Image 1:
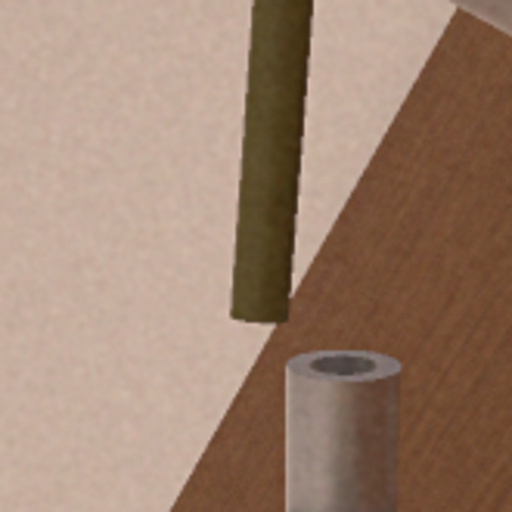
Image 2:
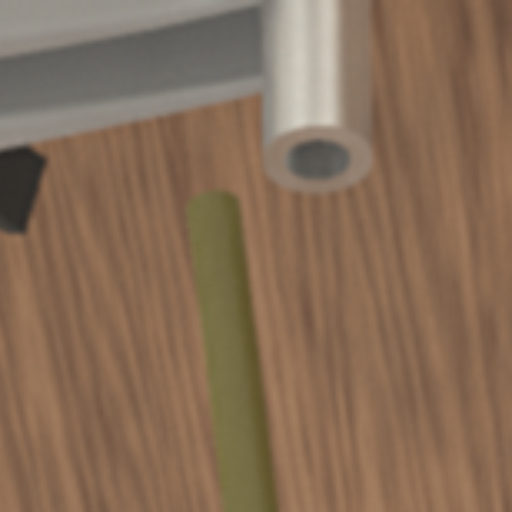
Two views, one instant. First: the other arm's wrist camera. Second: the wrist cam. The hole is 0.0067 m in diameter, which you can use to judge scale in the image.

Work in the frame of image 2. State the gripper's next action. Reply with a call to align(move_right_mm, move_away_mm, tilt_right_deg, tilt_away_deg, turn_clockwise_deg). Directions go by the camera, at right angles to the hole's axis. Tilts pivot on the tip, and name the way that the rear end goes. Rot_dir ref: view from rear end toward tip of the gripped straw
align(10.3, 2.3, -7, -1, 0)
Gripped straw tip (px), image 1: (259, 318)
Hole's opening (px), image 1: (343, 365)
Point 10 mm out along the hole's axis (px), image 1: (344, 263)
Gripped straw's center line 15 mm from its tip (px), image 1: (271, 152)
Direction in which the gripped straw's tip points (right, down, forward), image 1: [-0.08, 0.98, 0.18]
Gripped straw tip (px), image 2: (213, 206)
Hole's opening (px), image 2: (317, 160)
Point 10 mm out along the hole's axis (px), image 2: (318, 253)
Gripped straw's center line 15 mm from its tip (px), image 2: (231, 350)
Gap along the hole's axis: 6.4 mm
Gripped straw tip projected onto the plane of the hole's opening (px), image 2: (213, 146)
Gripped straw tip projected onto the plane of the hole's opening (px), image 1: (259, 386)

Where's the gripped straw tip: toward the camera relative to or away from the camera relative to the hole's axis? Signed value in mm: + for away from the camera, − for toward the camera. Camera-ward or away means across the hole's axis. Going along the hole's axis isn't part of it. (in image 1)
-7.0

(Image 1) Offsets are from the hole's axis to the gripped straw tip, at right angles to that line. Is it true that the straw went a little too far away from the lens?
No
